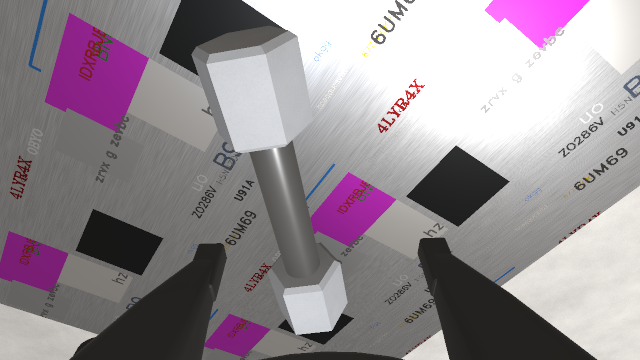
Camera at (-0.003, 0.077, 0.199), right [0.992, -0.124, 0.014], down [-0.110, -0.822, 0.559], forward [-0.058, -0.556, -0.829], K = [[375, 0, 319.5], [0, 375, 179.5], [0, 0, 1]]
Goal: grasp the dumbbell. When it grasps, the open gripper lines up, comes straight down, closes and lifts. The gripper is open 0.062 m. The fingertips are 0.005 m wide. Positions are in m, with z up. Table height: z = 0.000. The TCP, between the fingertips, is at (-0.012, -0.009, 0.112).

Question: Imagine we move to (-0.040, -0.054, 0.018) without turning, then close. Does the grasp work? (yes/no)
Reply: yes

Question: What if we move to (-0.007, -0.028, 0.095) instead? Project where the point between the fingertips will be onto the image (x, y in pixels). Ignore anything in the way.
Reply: (339, 252)

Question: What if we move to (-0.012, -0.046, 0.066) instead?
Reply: (330, 237)

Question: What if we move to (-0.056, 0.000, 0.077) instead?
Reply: (205, 180)

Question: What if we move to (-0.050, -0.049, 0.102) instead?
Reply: (241, 312)

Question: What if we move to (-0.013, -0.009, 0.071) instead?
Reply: (317, 178)

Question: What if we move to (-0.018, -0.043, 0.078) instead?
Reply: (317, 251)

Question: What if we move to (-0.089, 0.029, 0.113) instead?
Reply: (28, 181)
